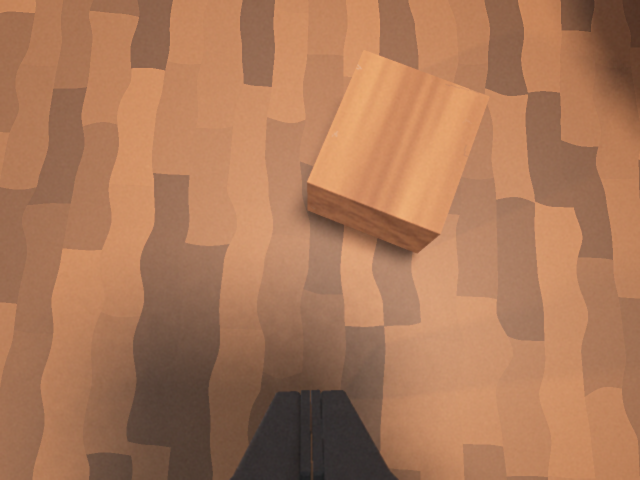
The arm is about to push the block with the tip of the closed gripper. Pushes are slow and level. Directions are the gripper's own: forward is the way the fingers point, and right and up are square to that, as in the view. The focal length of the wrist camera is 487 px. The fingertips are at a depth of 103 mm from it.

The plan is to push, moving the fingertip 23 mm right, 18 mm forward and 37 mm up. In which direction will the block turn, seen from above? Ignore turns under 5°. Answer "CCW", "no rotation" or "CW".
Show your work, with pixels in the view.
The push goes from (310, 409) to (409, 217).
In the view, it goes mostly up.
The center of mass is at (392, 157). Projected to the push's height, it's at (390, 161).
The push's line passes right of the center of mass.
Pushing up, right of the center of mass, turns it counterclockwise.
Answer: CCW

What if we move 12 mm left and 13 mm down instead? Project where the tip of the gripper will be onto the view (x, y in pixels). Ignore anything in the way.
(254, 463)
